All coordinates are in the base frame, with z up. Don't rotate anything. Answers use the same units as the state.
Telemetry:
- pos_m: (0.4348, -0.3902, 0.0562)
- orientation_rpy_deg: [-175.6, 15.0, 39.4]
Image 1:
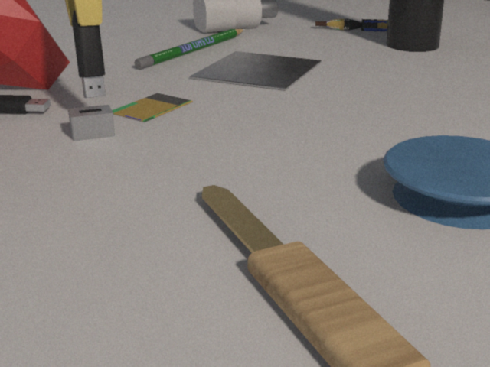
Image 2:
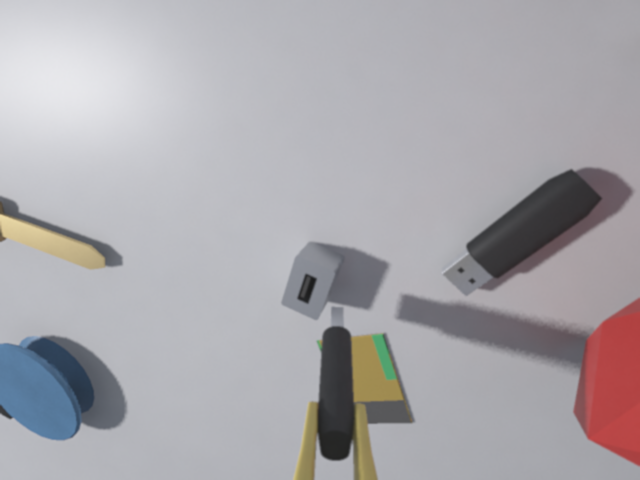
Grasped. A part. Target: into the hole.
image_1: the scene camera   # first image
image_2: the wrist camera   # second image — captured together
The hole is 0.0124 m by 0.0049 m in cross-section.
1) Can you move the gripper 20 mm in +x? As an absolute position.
(0.4548, -0.3902, 0.0562)
